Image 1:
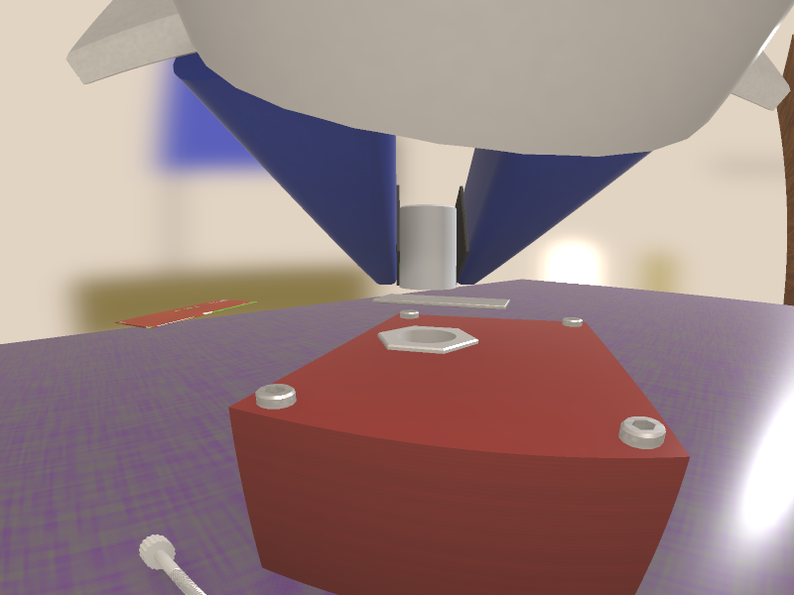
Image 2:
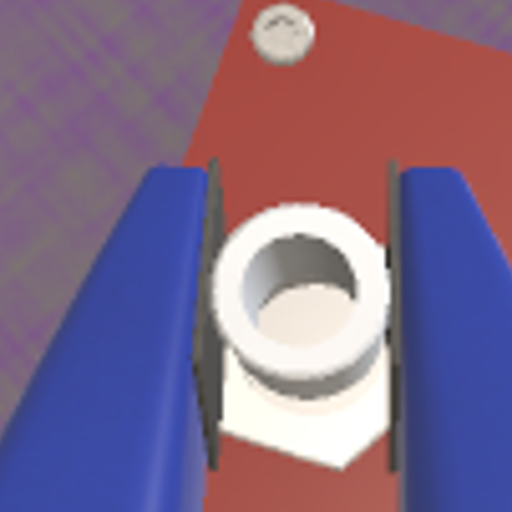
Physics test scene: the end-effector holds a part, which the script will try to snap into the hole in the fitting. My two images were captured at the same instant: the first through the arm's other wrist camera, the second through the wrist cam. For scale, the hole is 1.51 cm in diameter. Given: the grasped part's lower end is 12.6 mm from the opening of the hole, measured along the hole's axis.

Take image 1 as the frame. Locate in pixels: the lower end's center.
(427, 286)
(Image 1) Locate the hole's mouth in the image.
(426, 335)
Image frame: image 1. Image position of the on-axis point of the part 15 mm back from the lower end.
(427, 227)
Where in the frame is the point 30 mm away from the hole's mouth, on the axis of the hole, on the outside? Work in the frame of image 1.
(427, 217)
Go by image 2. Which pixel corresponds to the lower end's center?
(308, 323)
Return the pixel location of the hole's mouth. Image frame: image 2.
(311, 341)
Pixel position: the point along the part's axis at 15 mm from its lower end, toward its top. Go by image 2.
(301, 299)
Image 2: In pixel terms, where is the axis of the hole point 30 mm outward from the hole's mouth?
(299, 297)
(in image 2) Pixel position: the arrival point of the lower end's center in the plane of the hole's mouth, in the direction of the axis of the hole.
(312, 339)
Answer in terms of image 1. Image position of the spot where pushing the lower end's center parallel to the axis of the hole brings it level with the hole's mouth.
(427, 335)
